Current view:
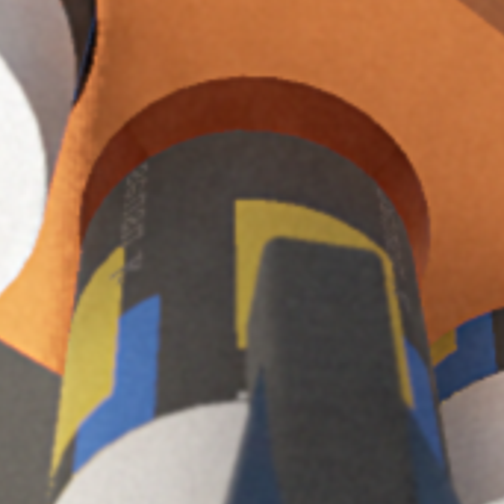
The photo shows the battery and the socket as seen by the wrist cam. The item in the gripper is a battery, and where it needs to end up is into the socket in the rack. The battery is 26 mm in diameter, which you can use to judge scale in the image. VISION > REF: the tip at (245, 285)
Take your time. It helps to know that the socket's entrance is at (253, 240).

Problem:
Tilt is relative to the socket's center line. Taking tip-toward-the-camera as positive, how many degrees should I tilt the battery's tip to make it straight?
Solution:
3 degrees

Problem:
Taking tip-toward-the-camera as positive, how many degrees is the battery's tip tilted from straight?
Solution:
-3 degrees

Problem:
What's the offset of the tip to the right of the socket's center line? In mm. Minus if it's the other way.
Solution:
0

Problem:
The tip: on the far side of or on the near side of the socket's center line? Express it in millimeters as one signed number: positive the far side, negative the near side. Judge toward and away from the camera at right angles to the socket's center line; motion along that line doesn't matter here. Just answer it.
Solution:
2

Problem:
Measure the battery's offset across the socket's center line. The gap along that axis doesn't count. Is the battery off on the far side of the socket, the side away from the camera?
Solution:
Yes

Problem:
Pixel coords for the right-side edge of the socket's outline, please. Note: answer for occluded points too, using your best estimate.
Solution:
(428, 256)

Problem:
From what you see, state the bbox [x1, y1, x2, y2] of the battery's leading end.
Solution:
[78, 127, 413, 423]

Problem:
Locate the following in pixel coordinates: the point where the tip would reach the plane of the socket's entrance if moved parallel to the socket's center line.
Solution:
(247, 263)

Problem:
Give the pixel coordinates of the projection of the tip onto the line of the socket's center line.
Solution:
(251, 262)

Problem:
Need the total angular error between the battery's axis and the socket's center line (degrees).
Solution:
5
